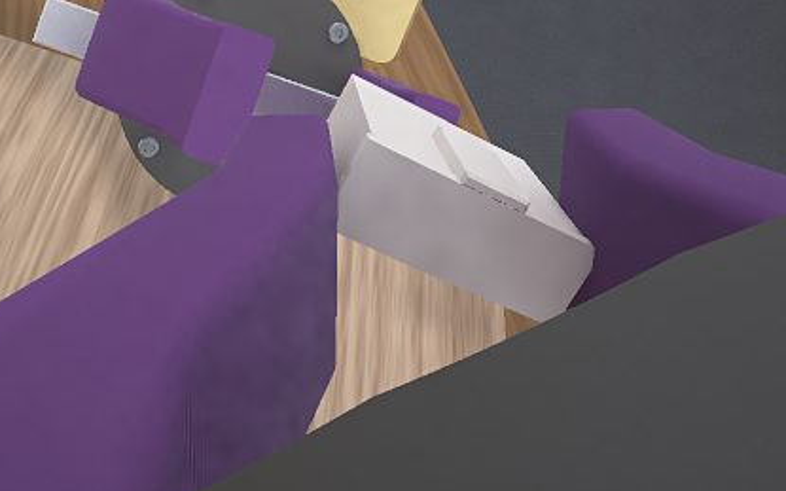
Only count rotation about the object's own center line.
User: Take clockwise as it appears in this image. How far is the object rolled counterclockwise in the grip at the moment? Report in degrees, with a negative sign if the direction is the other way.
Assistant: -27.6
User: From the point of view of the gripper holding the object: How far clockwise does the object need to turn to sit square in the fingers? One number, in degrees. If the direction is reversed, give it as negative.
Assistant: -27.6
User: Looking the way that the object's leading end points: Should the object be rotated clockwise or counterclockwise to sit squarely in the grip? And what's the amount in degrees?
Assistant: 27.6 degrees counterclockwise
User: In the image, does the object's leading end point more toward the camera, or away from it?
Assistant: Away
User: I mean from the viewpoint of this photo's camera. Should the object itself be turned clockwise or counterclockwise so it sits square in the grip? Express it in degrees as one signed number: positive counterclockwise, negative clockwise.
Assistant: 27.6
